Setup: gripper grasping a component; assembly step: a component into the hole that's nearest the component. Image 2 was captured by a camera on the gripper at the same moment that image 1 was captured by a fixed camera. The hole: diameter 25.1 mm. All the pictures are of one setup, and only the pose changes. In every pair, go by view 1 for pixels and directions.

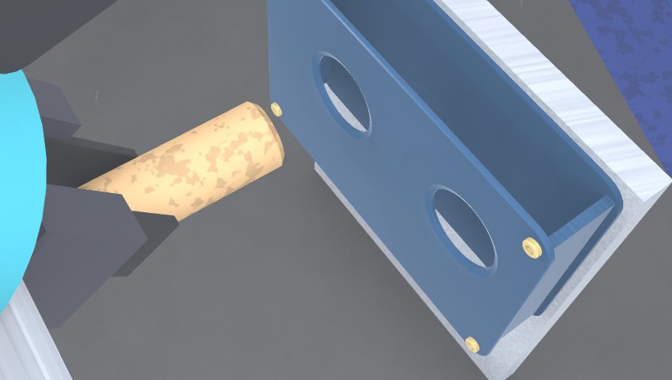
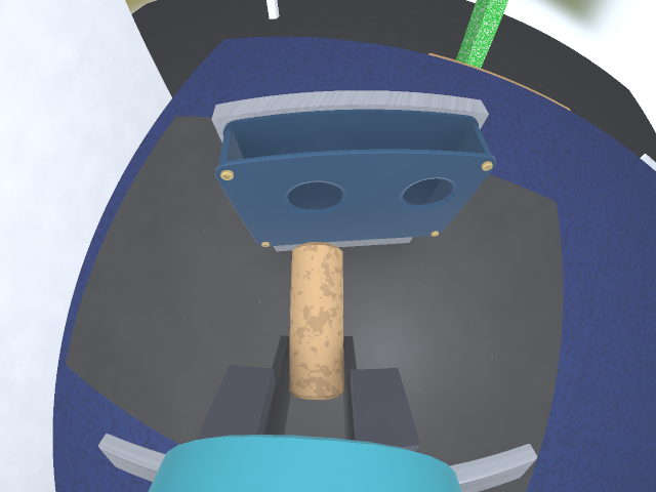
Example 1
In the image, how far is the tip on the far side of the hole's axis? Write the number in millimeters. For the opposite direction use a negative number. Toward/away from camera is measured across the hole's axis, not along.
-2.6

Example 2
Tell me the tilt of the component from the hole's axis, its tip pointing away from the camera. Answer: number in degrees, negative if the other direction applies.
-4
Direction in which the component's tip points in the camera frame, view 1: [0.84, -0.47, 0.26]
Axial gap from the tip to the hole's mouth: 25.0 mm

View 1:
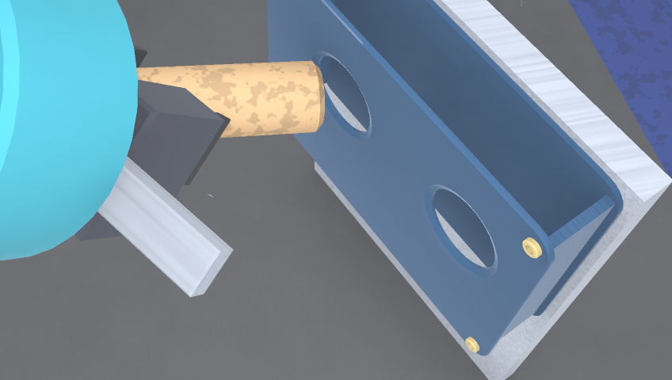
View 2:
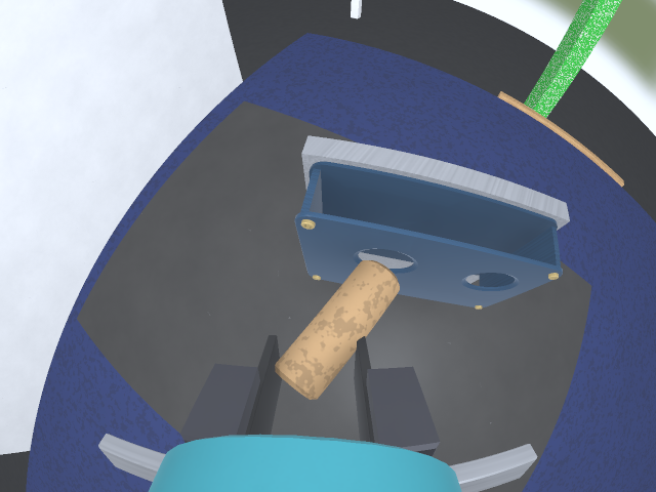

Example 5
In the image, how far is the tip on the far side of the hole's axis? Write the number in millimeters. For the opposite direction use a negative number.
-2.8

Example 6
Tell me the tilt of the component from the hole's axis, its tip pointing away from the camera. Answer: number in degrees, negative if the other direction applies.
-8
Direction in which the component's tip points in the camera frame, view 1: [0.97, -0.07, 0.22]
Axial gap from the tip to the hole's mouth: 7.1 mm

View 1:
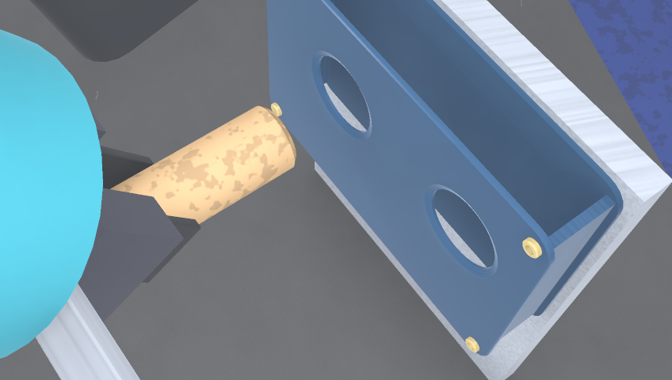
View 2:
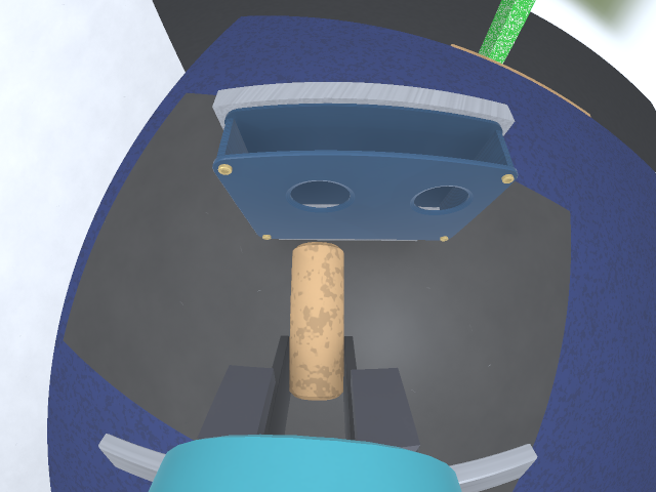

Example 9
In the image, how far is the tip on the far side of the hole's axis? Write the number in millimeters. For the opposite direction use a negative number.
2.1

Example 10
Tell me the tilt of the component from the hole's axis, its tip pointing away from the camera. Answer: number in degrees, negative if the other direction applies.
0
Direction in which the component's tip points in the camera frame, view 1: [0.80, -0.50, 0.32]
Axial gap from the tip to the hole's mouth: 21.4 mm

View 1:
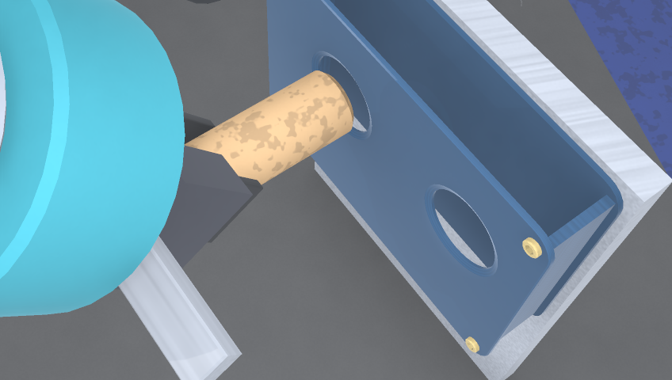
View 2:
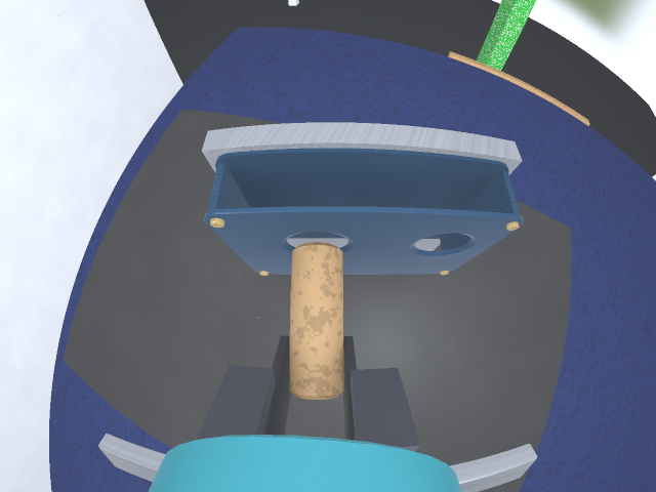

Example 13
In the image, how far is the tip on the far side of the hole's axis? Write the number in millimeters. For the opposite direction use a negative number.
0.0

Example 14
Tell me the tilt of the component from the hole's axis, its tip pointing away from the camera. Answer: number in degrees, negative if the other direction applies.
0
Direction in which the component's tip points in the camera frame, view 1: [0.80, -0.50, 0.32]
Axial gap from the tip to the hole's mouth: 1.7 mm

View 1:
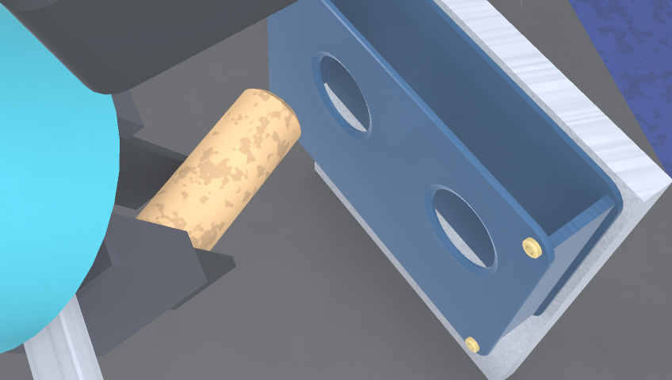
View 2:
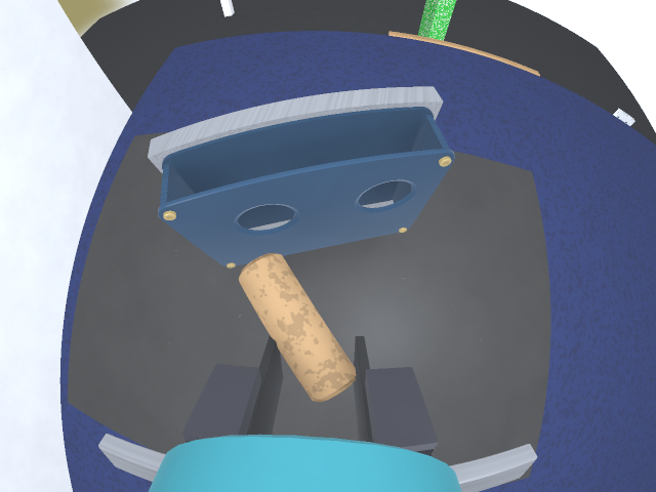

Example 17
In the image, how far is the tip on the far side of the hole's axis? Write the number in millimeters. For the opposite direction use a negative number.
0.8

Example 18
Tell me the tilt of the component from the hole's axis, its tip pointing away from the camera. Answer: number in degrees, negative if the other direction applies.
10
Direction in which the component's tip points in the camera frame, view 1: [0.54, -0.73, 0.42]
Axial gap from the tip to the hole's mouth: 19.4 mm

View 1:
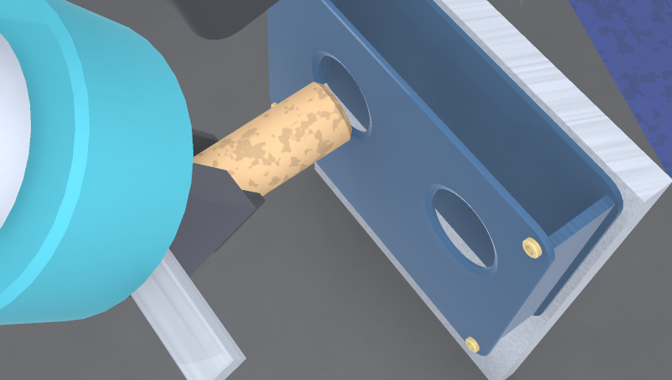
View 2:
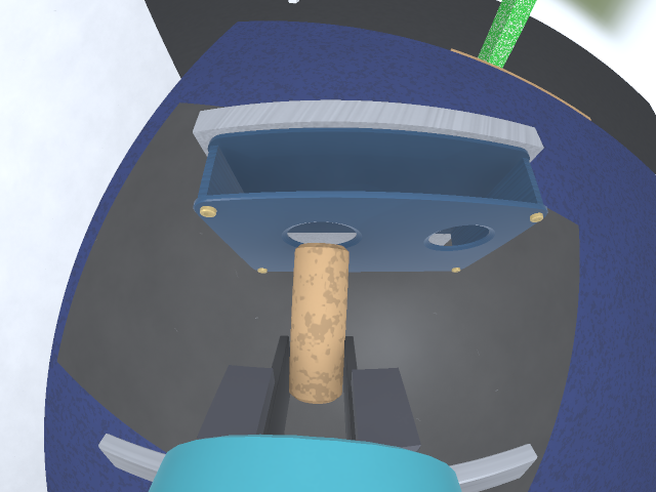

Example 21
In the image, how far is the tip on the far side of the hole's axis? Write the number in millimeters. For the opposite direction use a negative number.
4.1

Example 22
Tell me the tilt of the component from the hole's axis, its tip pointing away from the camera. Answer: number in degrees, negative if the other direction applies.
-10
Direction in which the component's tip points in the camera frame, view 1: [0.83, -0.54, 0.15]
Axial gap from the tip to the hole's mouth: 1.6 mm
